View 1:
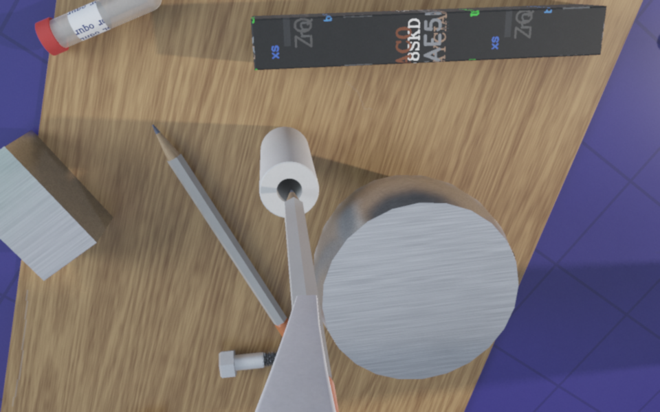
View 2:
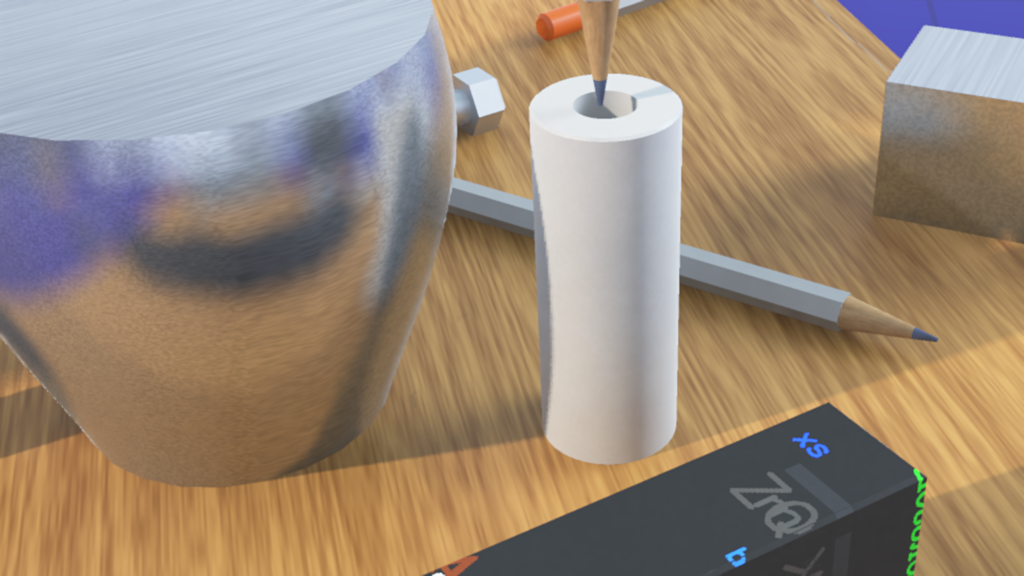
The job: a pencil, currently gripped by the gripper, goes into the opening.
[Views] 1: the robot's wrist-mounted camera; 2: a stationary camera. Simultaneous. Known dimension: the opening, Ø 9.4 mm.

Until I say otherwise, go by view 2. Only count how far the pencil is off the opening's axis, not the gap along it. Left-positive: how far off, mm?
0.7 mm
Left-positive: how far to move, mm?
-0.7 mm
